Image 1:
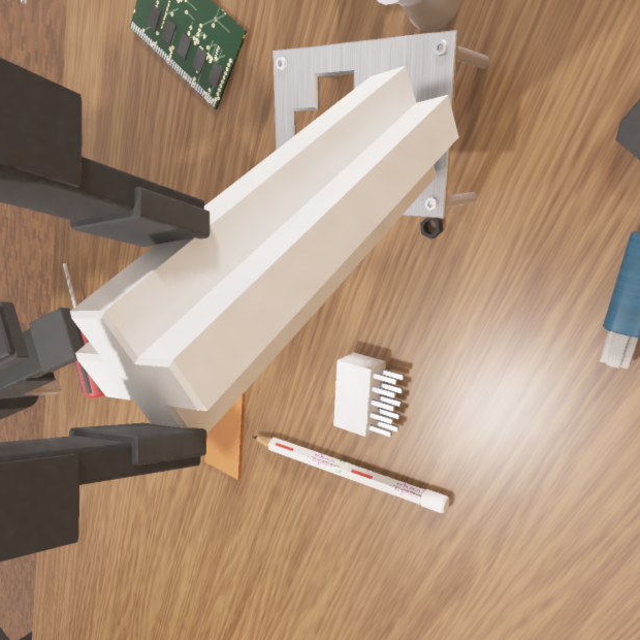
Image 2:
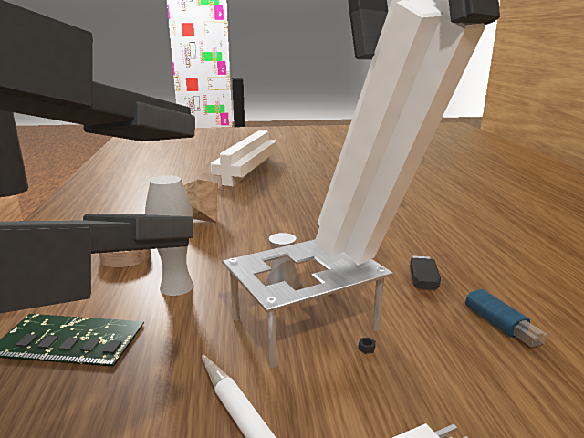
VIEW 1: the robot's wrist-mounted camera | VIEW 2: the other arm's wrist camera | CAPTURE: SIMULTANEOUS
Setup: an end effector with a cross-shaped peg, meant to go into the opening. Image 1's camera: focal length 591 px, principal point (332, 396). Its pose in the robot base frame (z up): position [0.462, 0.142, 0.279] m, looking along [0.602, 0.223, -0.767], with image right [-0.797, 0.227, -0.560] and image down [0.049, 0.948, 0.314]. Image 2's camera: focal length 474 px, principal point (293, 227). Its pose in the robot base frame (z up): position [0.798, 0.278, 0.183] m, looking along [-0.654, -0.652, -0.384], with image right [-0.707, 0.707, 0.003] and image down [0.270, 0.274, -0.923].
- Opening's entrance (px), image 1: (333, 132)
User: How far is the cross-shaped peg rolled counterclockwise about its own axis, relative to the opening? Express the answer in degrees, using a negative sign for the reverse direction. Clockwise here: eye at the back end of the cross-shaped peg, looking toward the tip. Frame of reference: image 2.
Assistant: 10.1
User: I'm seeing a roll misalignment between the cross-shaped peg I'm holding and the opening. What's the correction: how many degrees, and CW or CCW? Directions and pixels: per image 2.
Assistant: 10.1° CW
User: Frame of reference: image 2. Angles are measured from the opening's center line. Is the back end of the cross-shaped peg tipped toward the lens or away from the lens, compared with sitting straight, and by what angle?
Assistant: Toward the lens, 20.4°
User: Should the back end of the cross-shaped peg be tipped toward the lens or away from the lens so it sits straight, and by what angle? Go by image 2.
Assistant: Away from the lens, 20.4°
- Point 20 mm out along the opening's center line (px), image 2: (291, 241)
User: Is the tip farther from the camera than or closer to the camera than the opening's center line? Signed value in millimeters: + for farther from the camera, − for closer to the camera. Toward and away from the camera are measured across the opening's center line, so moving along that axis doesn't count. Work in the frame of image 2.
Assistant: 23
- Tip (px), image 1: (406, 126)
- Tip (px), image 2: (344, 241)
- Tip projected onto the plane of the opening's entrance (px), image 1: (418, 127)
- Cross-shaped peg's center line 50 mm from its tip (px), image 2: (368, 183)
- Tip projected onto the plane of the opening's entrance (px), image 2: (344, 255)
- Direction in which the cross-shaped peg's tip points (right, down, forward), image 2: [-0.21, 0.71, 0.68]
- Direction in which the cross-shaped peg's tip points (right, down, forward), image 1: [0.51, -0.66, 0.55]
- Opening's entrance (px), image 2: (291, 270)
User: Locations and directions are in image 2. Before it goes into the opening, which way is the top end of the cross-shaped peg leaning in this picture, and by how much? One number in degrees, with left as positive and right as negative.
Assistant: -12.9°
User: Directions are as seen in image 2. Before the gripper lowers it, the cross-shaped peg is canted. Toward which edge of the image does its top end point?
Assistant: Right
